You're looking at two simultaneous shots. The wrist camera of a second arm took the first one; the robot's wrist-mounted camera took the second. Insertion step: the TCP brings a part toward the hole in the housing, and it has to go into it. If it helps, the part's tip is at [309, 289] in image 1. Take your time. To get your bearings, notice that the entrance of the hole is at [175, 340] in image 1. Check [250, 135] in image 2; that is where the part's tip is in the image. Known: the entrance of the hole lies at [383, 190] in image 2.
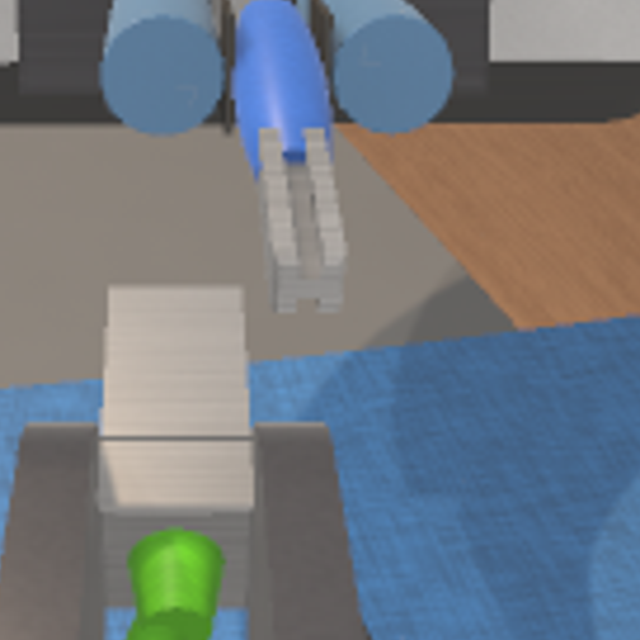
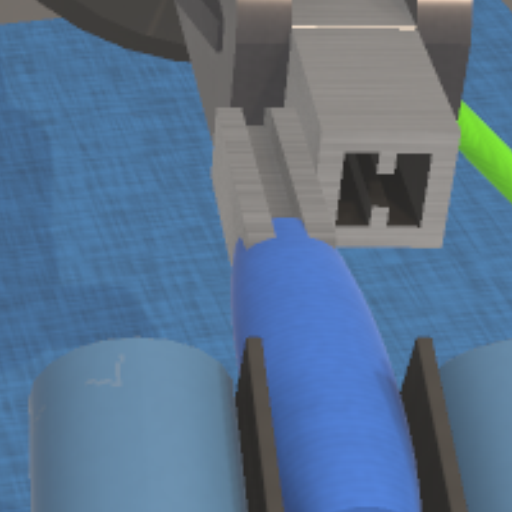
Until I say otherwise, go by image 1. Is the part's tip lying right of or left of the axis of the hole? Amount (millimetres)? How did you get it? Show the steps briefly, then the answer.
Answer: Tip at [309, 289], hole at [175, 340]
Gap along the axis ≈ 0.2 mm
Pushed straight in, it lands at [309, 291]
Its miss has a component of 136.4 px right
Scale that way ≈ 12.79 px/mm
Offset = 136.4 / 12.79 = 10.7 mm
Answer: 10.7 mm right
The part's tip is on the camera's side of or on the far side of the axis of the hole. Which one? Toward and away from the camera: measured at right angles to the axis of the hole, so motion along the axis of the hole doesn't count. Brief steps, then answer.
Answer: Image 1: tip at [309, 289], hole at [175, 340]
Image 2: tip at [250, 135], hole at [383, 190]
Let g be the gap along the axis, d the offset away from image 1's camera, and s the offset to the right in image 1
s ≈ 10.7 mm
In image 1 it looks 3.9 mm out along the axis: 0.62 g - 0.78 d + 0.06 s = 3.9
In image 2 it looks -6.9 mm out along the axis: 0.55 g + 0.75 d - 0.37 s = -6.9
Solving: g = 0.2 mm, d = -4.0 mm
Answer: camera's side
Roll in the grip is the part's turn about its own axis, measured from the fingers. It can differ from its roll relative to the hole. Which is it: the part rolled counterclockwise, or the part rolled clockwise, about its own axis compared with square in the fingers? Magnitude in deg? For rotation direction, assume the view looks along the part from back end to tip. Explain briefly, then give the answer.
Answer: Across its tip, its midline runs from [278, 289] to [339, 288]
Square in the fingers, that would run from [278, 289] to [339, 288]
So it's rolled about 0°
Answer: 0°
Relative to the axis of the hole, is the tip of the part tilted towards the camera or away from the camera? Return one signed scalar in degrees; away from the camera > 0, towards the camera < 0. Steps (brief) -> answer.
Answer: Tip at [309, 289]
30 mm back along its center line: [280, 93]
If it were straight, that would be at [284, 99]
The difference has a component of 7.0 px towards the camera
At about 9.32 px/mm, that's 7.0 / 9.32 = 0.8 mm
Its back end leans asin(0.8 / 30) = 2° that way, so its tip points away from the camera
Answer: 2
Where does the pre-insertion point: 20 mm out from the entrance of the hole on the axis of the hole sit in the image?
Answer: [175, 201]
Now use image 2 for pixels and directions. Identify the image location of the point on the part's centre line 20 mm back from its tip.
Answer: [290, 282]
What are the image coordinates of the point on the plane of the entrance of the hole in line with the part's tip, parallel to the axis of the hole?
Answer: [250, 134]
